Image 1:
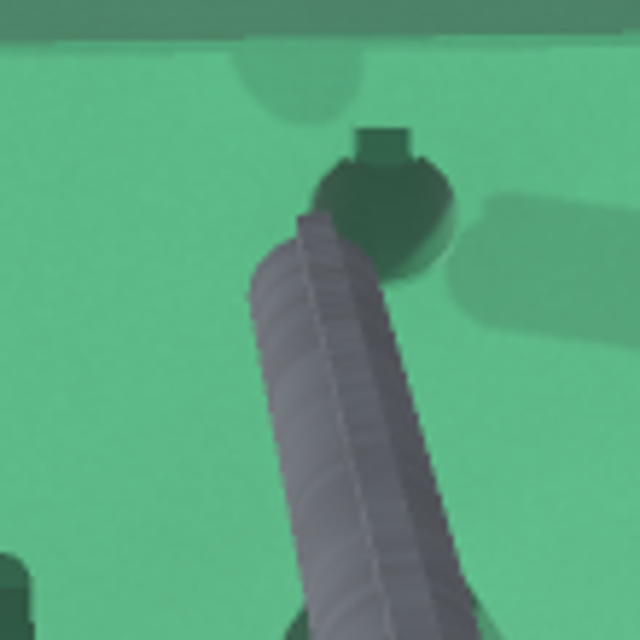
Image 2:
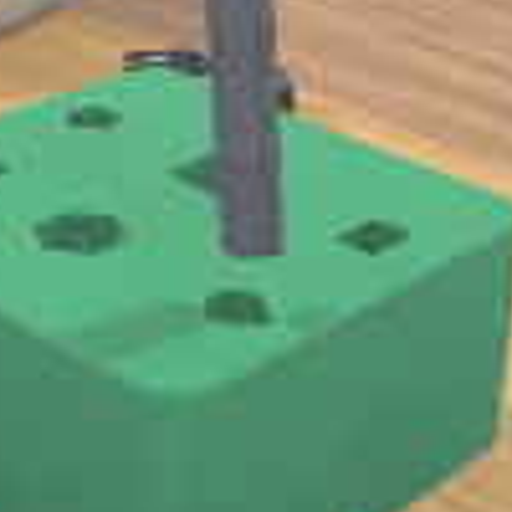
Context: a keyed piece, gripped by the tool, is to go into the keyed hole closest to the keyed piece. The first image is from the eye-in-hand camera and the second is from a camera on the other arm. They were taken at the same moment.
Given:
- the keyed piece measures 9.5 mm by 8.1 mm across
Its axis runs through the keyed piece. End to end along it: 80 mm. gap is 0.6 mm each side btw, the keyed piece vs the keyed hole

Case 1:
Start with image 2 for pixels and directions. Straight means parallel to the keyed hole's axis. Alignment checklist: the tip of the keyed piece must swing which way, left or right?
left
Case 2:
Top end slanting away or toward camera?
toward
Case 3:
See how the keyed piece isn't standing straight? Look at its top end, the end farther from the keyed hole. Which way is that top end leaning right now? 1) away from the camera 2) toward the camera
2
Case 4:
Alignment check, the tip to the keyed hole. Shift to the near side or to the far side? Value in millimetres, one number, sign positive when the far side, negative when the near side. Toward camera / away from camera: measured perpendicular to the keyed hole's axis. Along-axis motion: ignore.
-4.5
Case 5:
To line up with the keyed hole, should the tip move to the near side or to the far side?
Near side
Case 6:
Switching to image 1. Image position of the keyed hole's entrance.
(384, 217)
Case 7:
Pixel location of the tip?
(313, 289)
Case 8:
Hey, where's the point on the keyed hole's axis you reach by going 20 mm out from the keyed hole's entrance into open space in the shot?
(384, 358)
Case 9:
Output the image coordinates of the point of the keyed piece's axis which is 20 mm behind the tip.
(350, 445)
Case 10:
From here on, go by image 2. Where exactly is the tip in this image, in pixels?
(250, 245)
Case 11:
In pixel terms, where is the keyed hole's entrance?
(235, 305)
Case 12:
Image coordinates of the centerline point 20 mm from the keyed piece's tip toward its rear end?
(243, 115)
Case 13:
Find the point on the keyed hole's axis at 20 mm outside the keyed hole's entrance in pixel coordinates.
(241, 171)
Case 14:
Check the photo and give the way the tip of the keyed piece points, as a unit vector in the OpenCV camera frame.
[0.02, 0.85, 0.53]
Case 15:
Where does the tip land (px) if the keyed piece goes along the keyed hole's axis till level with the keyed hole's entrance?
(248, 290)
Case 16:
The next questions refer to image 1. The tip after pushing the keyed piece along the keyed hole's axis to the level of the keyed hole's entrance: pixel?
(315, 242)
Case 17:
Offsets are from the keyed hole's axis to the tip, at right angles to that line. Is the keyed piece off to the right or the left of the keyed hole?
It's off to the left.
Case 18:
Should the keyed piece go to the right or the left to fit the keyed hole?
It should go to the right.
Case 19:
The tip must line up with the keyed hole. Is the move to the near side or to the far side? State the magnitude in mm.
Near side, 1.9 mm
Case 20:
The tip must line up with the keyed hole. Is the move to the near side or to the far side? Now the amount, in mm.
Near side, 1.9 mm
